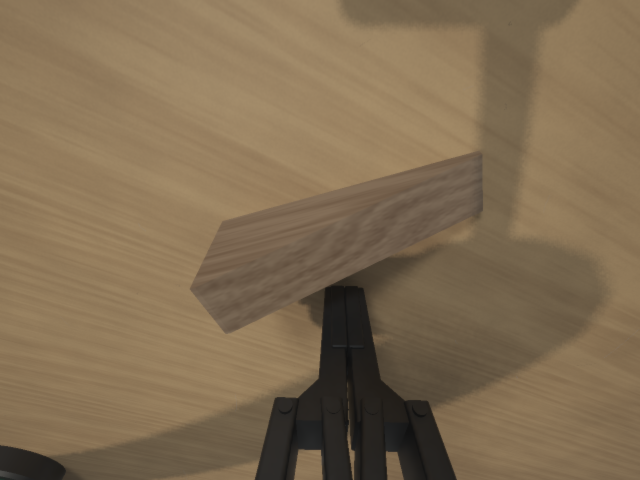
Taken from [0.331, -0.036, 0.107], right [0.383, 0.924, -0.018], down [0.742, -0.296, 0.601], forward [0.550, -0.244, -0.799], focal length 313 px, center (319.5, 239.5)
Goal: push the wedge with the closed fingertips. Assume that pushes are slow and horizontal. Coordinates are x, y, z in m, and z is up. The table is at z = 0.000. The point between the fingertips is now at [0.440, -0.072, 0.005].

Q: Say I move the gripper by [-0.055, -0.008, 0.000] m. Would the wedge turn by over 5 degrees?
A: Yes.

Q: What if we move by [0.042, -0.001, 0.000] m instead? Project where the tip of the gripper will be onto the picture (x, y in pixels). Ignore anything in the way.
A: [367, 352]

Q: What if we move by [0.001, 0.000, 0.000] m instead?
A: [343, 305]
